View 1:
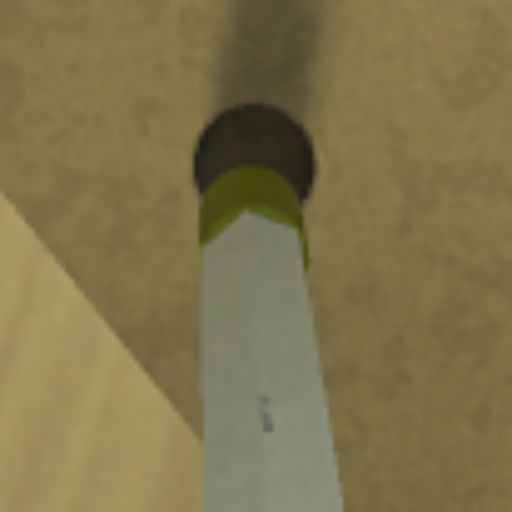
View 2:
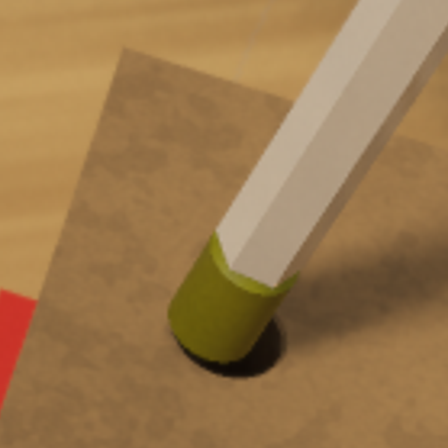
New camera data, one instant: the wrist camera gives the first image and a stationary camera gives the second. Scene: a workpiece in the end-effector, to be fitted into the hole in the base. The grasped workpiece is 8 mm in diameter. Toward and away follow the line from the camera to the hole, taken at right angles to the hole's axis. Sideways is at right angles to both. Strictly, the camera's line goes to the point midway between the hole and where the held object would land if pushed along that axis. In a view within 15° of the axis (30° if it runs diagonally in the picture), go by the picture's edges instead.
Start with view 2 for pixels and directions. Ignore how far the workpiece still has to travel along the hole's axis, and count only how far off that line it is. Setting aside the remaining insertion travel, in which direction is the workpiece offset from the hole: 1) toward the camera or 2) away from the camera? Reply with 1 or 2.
1
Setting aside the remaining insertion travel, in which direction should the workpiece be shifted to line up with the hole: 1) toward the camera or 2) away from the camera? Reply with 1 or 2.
2
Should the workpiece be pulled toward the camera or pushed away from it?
pushed
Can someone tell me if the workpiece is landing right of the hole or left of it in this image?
It's landing left of it.
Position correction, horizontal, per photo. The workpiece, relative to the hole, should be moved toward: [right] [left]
Right
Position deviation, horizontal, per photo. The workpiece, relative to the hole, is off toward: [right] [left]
Left
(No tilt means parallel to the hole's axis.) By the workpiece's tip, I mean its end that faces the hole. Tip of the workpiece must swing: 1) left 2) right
2
